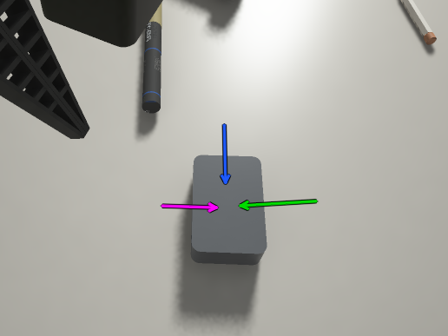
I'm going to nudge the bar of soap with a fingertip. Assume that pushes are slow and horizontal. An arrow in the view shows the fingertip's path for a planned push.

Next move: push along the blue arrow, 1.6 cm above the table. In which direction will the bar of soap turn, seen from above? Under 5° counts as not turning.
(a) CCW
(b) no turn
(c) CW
b
